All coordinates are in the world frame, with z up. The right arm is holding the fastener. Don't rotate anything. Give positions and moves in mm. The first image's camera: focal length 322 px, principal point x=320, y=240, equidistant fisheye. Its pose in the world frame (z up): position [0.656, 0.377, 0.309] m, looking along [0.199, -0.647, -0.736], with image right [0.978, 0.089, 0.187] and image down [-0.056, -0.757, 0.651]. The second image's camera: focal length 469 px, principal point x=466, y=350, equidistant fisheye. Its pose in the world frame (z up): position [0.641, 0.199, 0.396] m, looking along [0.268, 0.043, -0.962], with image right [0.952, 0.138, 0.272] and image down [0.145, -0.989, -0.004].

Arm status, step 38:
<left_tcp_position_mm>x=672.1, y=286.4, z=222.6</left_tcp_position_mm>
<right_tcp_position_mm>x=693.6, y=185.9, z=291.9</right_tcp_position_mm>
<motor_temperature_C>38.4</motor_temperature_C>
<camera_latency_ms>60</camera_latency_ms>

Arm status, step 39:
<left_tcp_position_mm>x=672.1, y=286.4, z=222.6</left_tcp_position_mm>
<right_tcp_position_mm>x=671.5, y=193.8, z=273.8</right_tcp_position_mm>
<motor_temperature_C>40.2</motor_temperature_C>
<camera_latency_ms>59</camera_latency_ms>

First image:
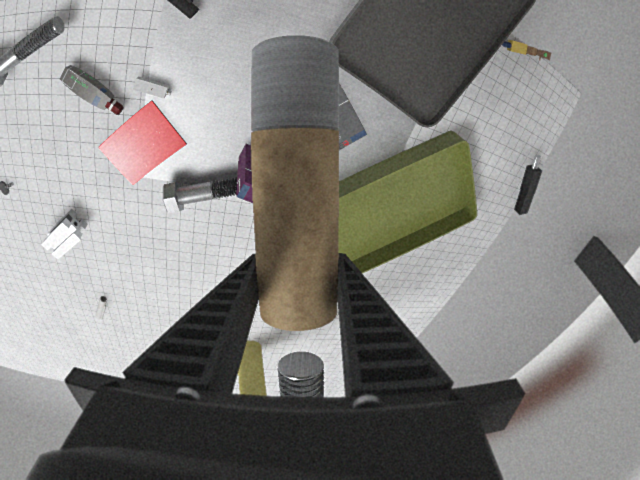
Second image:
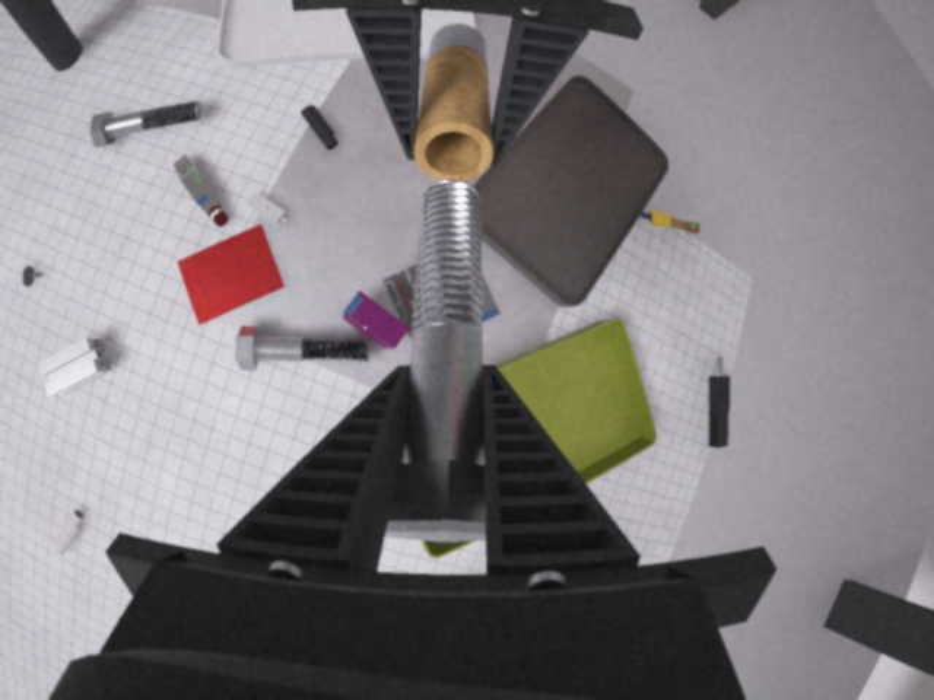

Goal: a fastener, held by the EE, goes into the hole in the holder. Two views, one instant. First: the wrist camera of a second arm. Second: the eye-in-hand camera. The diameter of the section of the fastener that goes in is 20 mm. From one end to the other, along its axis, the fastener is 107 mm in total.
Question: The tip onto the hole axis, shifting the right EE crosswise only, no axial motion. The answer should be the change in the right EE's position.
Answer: x=0.0, y=0.0, z=0.0
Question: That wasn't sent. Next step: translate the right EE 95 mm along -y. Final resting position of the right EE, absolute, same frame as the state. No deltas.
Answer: x=671.5, y=98.8, z=273.8
